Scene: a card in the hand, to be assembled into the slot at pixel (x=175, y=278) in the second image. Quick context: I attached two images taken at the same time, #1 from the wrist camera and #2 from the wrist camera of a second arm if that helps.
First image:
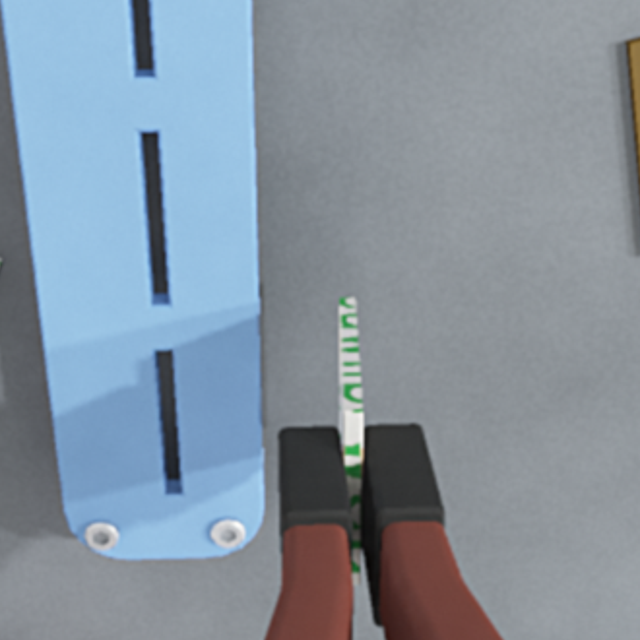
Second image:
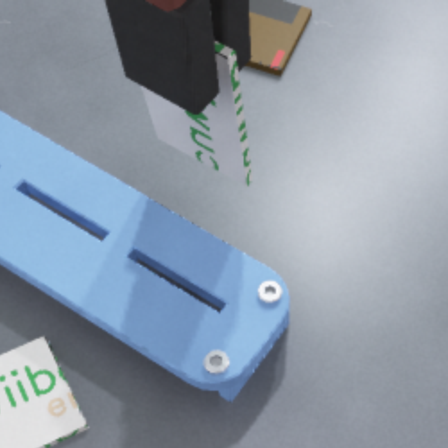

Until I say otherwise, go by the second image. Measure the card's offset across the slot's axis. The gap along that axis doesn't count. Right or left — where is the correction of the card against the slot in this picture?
Left
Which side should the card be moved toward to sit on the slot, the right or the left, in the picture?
left
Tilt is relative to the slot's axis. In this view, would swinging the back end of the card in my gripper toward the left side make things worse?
Yes
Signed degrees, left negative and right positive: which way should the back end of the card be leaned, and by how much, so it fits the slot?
+2°
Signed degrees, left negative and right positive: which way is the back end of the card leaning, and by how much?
-2°
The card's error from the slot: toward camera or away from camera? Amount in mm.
Away from camera, 25 mm.
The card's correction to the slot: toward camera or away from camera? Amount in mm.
Toward camera, 25 mm.
